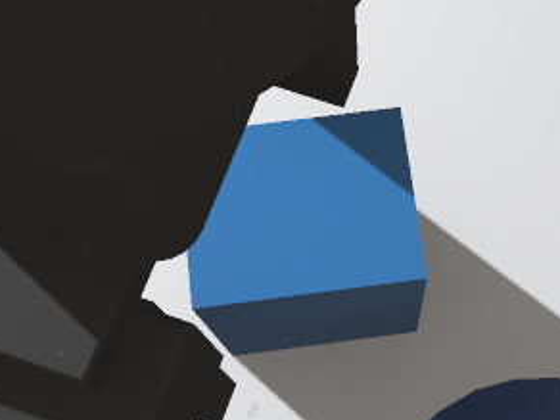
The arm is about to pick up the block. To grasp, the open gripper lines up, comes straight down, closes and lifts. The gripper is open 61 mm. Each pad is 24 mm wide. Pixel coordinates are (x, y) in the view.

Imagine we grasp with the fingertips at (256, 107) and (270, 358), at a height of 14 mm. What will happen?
It's held firmly, and lifts cleanly.
